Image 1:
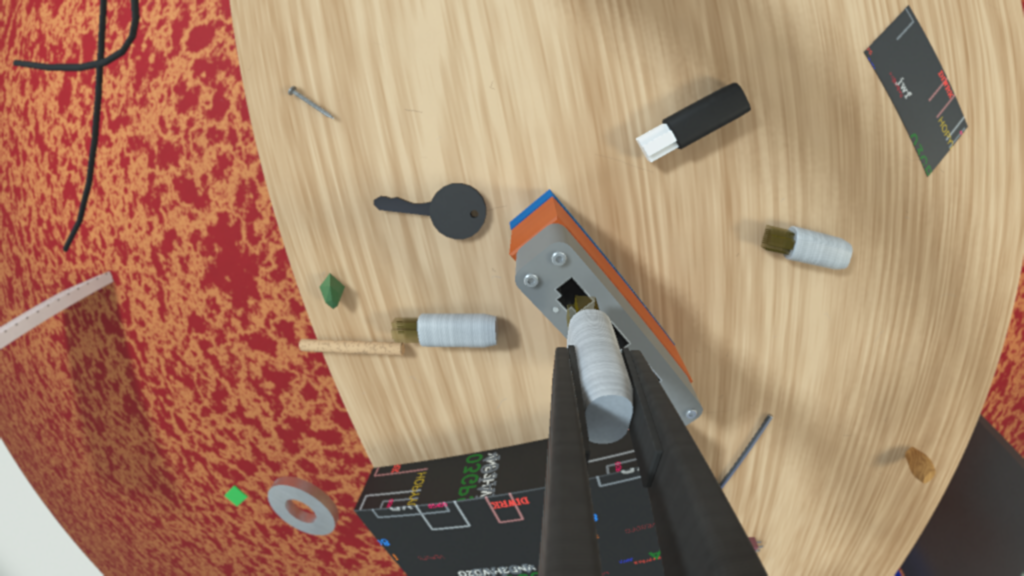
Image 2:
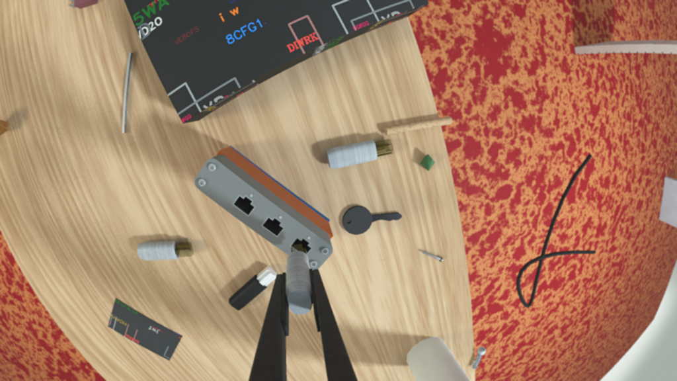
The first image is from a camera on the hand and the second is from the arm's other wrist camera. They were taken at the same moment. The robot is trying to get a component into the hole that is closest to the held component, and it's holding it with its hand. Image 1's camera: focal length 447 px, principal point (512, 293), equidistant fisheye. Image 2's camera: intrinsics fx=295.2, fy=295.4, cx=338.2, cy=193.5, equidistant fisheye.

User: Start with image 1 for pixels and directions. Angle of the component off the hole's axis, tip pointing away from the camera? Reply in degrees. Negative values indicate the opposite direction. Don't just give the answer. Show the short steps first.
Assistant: Tip at (583, 311)
50 mm back along its center line: (604, 407)
If it were straight, that would be at (605, 410)
The difference has a component of 2.7 px toward the camera
At about 3.15 px/mm, that's 2.7 / 3.15 = 0.9 mm
Its back end leans asin(0.9 / 50) = 1° that way, so its tip points away from the camera
Answer: 1

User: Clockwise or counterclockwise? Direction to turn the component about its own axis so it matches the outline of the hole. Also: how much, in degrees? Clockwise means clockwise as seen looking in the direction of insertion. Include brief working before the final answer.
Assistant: Across its tip, its midline runs from (570, 311) to (596, 312)
Matched to the hole, that would run from (573, 319) to (593, 303)
So it's rolled about 44° clockwise
Answer: Counterclockwise, 44 deg

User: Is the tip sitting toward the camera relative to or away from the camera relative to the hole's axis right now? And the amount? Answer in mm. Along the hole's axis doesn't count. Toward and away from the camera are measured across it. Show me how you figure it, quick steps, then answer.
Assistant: Image 1: tip at (583, 311), hole at (574, 295)
Image 2: tip at (297, 252), hole at (301, 247)
Let g be the gap along the axis, d the offset away from image 1's camera, and s the offset to the right in image 1
s ≈ 1.7 mm
In image 1 it looks 6.0 mm out along the axis: 0.44 g + 0.9 d - 0.01 s = 6.0
In image 2 it looks 3.5 mm out along the axis: 0.41 g - 0.83 d + 0.38 s = 3.5
Solving: g = 10.3 mm, d = 1.6 mm
Answer: Away, 1.6 mm
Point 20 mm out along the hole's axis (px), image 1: (580, 323)
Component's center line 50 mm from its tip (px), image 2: (299, 297)
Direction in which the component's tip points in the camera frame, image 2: [-0.14, -0.26, 0.96]
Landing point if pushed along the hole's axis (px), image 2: (297, 246)
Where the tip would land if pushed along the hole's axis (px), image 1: (580, 298)
